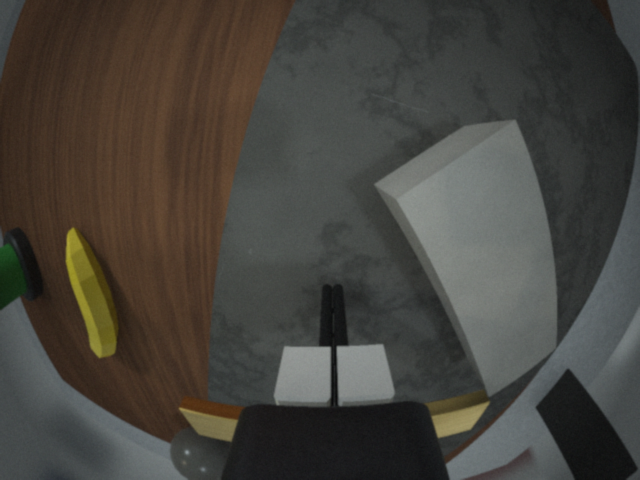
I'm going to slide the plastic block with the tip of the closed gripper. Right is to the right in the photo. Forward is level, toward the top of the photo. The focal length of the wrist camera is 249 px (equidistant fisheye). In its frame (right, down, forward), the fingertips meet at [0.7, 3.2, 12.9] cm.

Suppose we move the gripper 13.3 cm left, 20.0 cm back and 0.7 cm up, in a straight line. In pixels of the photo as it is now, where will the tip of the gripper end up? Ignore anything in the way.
[205, 440]

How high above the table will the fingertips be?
1.4 cm

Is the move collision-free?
No
